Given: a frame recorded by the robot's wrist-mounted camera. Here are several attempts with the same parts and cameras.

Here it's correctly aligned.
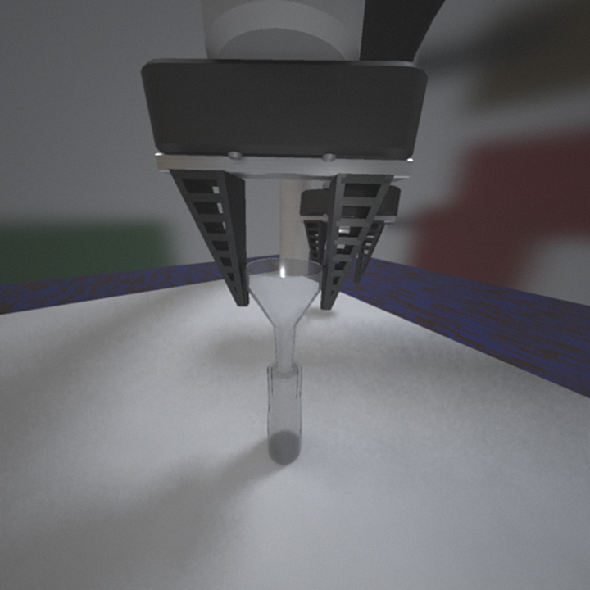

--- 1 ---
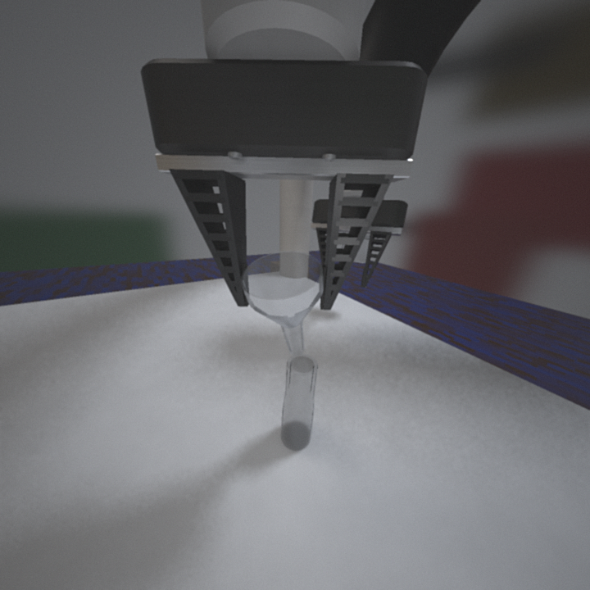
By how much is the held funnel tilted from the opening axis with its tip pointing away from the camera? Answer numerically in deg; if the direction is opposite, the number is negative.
20
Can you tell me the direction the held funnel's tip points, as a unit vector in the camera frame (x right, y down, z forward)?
[0.10, 0.74, 0.66]

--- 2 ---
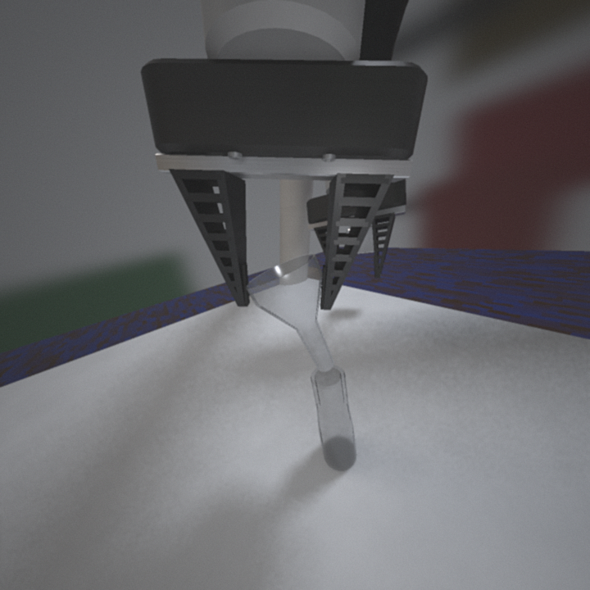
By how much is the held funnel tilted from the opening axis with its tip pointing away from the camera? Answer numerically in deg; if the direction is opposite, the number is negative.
-2
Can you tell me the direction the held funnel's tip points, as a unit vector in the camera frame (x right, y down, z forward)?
[0.41, 0.86, 0.30]

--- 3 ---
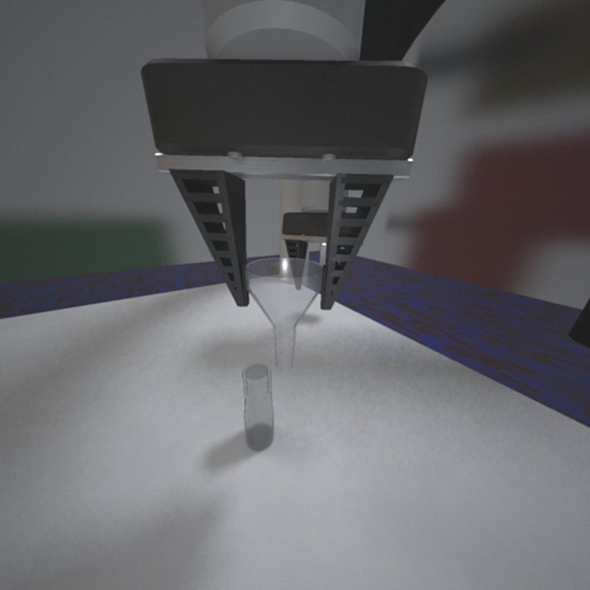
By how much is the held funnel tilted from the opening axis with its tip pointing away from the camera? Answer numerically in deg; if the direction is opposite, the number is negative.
0
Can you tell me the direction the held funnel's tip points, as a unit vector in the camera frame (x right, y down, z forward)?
[-0.03, 0.92, 0.38]

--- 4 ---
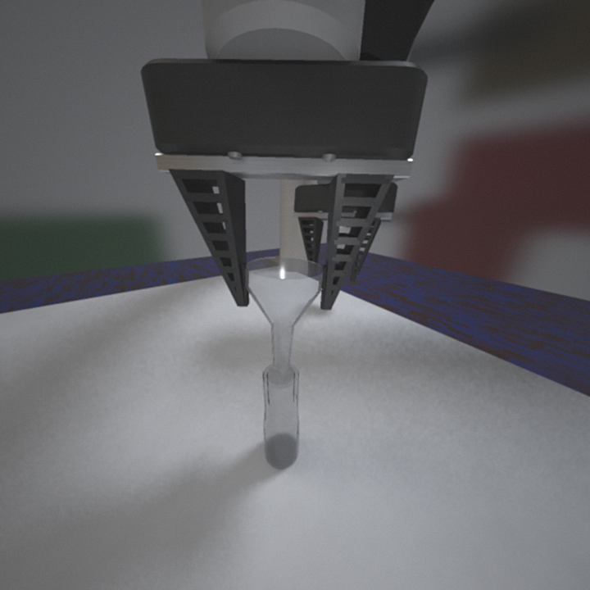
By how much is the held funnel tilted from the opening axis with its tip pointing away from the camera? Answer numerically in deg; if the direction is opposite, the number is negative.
0
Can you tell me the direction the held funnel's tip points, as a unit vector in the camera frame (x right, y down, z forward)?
[-0.06, 0.91, 0.40]

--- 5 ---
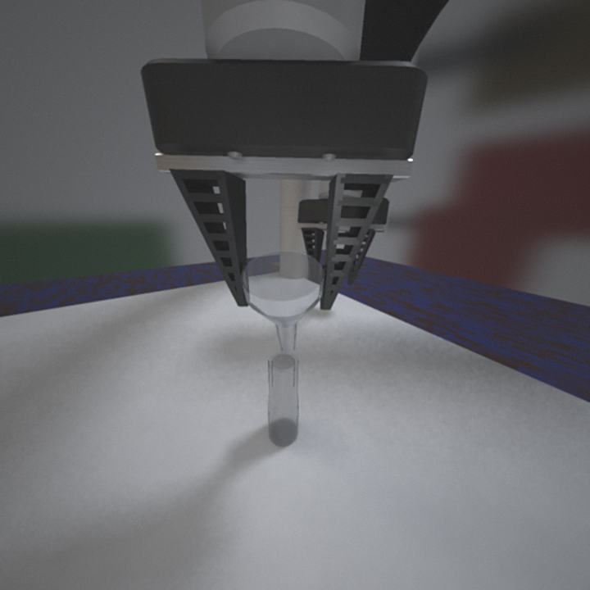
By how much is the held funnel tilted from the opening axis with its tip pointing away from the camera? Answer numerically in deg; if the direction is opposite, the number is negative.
21
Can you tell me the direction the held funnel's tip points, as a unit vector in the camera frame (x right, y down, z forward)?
[0.00, 0.73, 0.69]

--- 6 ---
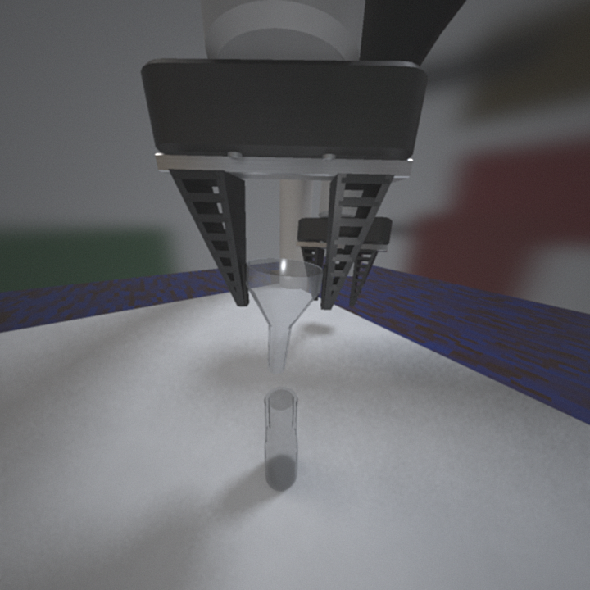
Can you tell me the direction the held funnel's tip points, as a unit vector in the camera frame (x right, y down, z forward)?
[-0.11, 0.93, 0.35]

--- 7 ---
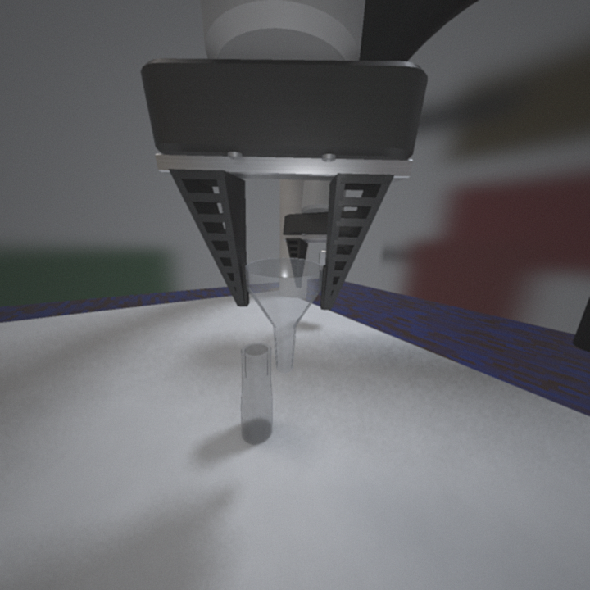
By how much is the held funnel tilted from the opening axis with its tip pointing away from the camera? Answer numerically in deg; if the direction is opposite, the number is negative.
8
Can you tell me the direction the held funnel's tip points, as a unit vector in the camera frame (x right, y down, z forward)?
[-0.03, 0.92, 0.38]
